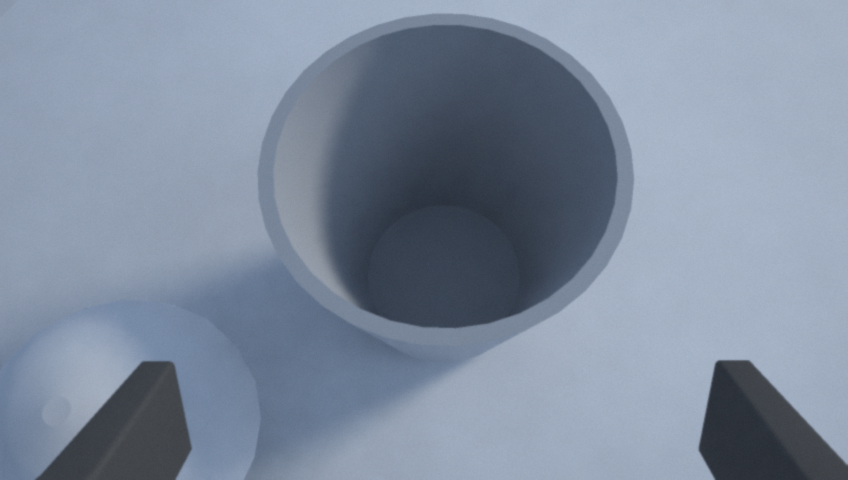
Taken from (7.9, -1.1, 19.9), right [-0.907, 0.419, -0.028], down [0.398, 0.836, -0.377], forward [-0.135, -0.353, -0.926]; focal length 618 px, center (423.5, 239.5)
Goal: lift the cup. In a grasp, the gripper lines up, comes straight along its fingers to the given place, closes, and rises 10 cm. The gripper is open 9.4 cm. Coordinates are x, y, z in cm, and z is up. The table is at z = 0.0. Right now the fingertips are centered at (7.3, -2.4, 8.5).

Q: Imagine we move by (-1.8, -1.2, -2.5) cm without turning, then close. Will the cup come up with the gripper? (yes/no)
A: no

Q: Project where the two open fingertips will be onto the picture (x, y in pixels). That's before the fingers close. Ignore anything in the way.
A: (286, 338) and (699, 336)
